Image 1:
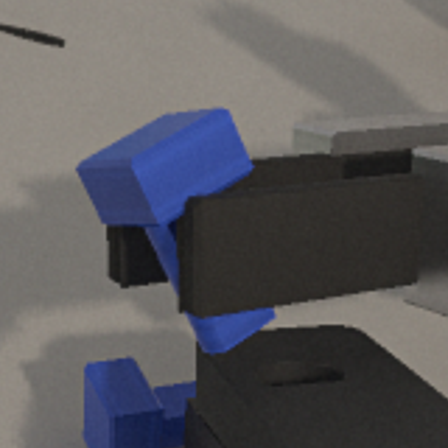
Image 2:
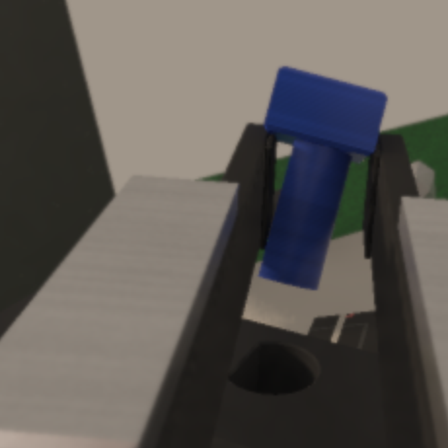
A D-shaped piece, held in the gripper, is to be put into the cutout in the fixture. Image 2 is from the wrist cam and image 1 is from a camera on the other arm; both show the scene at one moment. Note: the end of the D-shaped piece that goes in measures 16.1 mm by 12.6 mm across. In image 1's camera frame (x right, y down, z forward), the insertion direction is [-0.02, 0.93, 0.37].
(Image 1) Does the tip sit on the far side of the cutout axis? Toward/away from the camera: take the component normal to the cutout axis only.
No

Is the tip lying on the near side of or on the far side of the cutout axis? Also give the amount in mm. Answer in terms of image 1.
8.7 mm to the near side

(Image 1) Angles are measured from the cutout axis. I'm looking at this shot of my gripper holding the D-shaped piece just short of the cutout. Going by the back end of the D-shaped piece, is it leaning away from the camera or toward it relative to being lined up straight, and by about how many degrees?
Toward the camera, 4°

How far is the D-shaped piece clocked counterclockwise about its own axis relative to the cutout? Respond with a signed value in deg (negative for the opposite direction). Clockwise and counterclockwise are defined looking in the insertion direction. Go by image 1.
19

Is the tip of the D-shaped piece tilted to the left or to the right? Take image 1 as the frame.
The tip is tilted to the right.

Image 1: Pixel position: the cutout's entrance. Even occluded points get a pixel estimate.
(298, 374)

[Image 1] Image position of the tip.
(239, 332)

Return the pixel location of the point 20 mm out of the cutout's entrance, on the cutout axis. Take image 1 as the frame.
(300, 279)

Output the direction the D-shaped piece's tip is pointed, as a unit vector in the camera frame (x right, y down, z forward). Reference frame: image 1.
[0.38, 0.83, 0.42]

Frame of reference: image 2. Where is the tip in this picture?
(280, 279)

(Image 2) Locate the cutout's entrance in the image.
(271, 366)

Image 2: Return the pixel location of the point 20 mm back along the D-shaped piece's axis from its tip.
(305, 187)

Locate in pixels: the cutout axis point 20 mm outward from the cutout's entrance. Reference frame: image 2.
(277, 272)

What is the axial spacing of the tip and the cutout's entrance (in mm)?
11.3

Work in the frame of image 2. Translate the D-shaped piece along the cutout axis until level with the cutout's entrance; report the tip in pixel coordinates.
(277, 327)

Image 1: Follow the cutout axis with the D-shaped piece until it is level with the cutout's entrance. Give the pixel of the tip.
(238, 387)
